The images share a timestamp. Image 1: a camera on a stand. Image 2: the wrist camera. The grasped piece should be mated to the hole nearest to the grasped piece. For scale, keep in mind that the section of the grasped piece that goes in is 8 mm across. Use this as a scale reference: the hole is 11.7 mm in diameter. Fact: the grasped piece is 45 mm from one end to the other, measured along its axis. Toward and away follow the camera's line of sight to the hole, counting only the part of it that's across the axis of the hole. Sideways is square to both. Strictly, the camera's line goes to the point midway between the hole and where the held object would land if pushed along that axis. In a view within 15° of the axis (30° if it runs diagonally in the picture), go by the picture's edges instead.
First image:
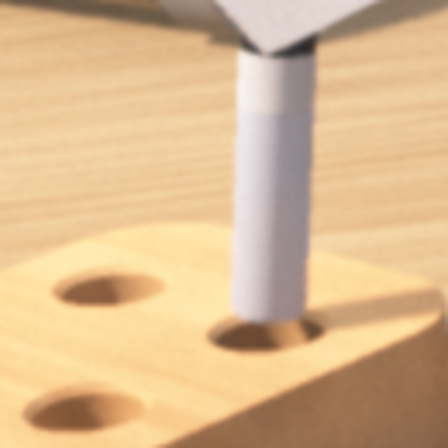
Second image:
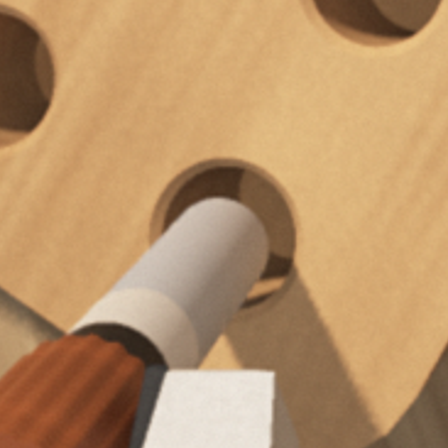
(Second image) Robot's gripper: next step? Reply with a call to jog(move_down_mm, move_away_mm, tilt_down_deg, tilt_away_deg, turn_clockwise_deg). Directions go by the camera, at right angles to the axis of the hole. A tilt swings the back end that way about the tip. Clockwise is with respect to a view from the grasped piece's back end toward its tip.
jog(-0.2, 0.4, -8, 2, 0)
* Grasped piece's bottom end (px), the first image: [268, 312]
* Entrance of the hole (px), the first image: [269, 329]
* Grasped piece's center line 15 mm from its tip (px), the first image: [274, 172]
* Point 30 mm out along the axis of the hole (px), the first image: [244, 54]
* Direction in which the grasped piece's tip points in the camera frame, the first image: [-0.04, 0.99, 0.11]
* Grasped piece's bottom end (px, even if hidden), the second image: [222, 244]
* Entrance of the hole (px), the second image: [225, 240]
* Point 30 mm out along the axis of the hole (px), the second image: [55, 341]
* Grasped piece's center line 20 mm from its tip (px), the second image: [147, 337]
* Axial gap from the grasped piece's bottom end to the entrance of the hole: 1.7 mm
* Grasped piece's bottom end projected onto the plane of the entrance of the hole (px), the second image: [229, 240]
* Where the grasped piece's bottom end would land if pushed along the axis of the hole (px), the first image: [270, 328]
